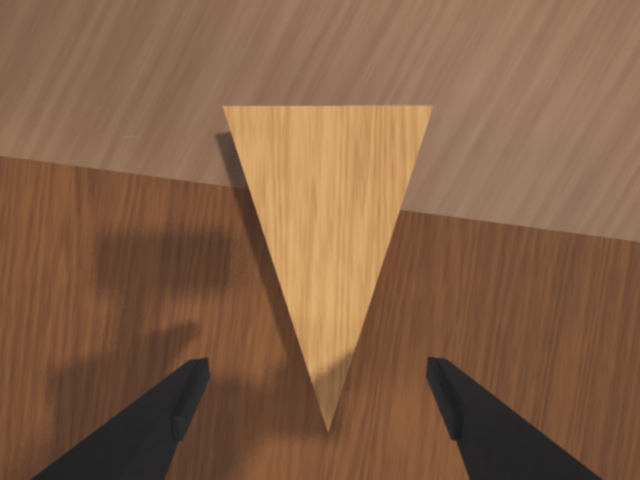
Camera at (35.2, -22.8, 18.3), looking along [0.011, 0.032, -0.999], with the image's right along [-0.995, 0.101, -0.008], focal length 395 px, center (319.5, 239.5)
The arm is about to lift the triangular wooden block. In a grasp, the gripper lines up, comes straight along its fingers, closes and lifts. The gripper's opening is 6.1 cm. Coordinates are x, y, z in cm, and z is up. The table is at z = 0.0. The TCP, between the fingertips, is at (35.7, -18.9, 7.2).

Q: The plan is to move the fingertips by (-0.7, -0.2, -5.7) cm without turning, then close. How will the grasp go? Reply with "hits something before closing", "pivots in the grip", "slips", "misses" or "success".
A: success

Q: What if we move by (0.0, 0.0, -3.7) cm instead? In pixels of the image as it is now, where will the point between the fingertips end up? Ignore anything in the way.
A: (319, 331)

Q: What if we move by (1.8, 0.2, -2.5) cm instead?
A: (266, 351)

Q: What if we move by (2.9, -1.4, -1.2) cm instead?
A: (219, 318)

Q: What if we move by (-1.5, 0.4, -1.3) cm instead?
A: (368, 361)

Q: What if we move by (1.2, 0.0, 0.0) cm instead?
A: (275, 370)

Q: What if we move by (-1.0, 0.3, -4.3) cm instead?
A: (345, 333)

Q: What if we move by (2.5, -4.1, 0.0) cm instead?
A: (213, 232)
